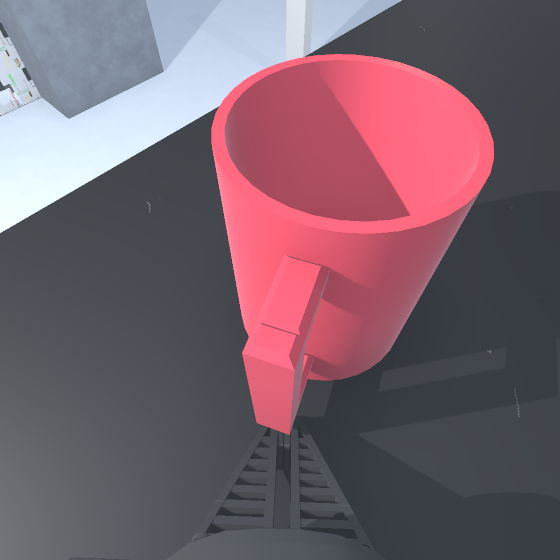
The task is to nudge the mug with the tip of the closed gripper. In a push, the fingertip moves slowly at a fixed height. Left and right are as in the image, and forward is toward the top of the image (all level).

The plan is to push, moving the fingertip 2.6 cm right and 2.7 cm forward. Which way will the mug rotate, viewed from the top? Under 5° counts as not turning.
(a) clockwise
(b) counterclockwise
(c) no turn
b
